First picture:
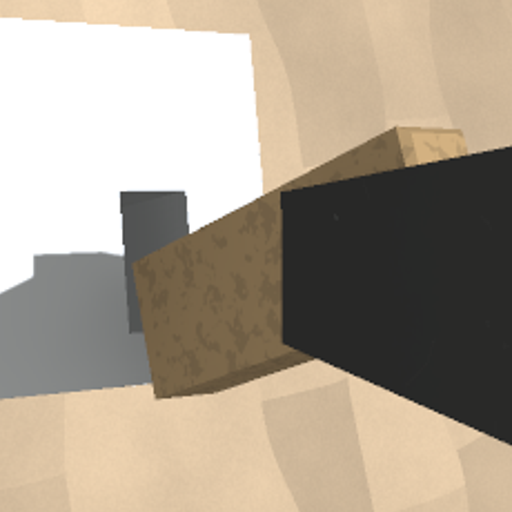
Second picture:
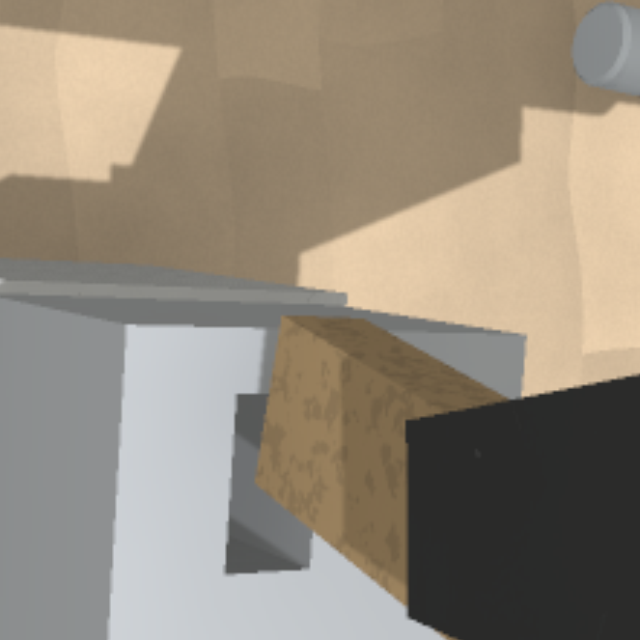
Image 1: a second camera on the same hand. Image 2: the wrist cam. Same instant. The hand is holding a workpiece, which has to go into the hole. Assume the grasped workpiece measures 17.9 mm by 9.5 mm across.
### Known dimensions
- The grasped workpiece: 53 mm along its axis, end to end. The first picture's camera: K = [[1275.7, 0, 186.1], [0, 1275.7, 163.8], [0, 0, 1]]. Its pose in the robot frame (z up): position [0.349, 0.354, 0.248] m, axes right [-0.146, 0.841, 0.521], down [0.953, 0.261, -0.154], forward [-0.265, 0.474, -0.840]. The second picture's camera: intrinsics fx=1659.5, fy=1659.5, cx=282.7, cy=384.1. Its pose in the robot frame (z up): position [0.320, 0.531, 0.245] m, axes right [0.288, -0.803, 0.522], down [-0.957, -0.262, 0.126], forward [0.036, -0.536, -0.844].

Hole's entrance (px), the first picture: (158, 260)
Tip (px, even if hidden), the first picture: (169, 330)
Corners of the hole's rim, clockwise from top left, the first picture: (119, 190), (186, 190), (196, 328), (129, 333)
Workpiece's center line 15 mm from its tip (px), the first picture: (235, 301)
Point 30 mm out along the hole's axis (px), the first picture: (288, 236)
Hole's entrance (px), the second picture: (274, 483)
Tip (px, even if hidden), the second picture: (304, 398)
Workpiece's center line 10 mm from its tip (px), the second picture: (351, 429)
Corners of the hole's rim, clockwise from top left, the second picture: (236, 393), (322, 393), (309, 569), (224, 574)
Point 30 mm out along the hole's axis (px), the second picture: (446, 542)
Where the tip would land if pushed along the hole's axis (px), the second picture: (288, 393)
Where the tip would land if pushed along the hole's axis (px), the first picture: (157, 331)
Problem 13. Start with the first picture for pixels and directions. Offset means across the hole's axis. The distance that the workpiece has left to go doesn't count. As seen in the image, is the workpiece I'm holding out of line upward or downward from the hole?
downward
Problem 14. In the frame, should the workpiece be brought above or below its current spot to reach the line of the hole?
Above
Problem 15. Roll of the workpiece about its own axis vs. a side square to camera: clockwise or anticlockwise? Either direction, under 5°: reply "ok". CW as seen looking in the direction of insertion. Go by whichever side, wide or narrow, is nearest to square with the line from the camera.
Clockwise
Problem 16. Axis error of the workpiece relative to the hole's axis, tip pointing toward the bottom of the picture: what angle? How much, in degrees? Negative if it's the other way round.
10
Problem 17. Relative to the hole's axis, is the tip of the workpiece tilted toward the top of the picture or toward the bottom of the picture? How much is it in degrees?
10° down
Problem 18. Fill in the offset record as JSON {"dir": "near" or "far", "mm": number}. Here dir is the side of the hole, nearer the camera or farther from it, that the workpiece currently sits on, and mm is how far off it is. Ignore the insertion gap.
{"dir": "near", "mm": 1.6}
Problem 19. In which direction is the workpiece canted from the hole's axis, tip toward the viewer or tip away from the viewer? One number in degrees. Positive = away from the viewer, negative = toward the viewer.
-4
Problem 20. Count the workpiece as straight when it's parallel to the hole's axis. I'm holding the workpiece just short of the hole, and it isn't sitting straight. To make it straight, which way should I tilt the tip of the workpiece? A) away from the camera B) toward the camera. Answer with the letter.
A
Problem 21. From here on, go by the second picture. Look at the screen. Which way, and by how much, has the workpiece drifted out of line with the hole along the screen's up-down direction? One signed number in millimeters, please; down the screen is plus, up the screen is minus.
-9.4 mm
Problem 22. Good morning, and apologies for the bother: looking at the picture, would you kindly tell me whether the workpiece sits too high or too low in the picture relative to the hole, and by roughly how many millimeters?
Too high, by 9.4 mm
